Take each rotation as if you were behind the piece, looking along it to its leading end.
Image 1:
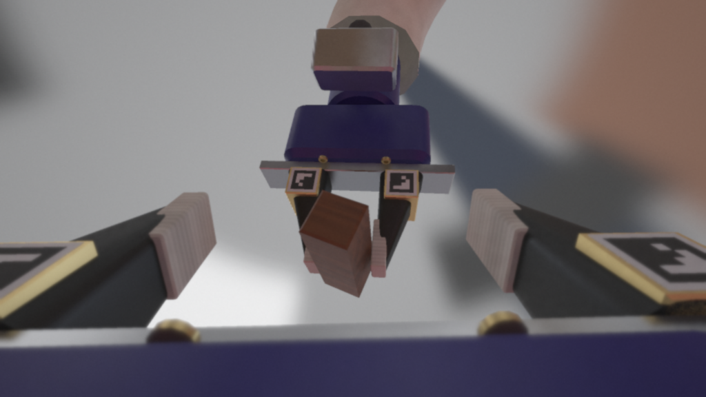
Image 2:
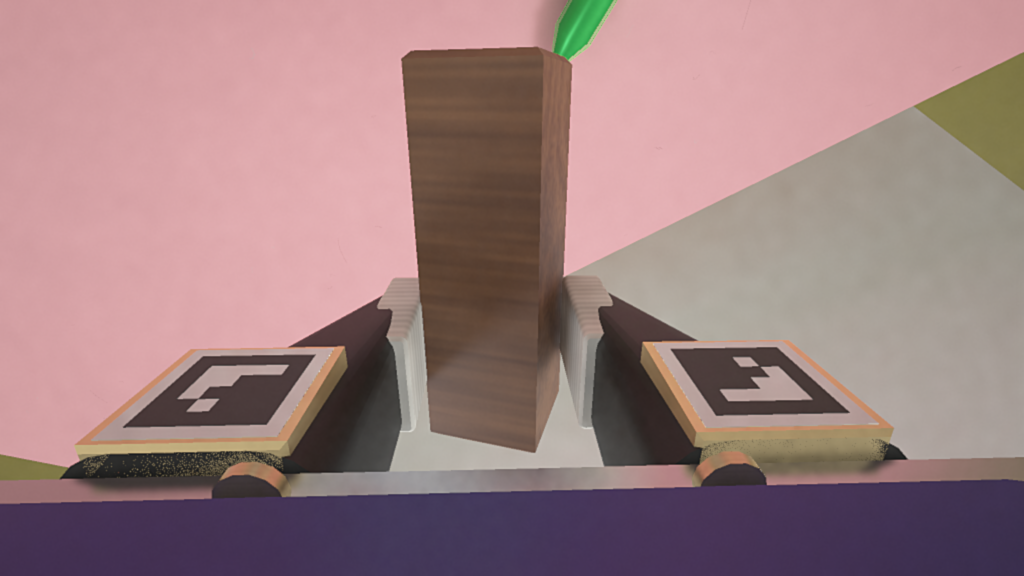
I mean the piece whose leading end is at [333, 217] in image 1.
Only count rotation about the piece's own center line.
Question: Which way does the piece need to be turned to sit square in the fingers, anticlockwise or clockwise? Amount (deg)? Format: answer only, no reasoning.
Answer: clockwise, 19°
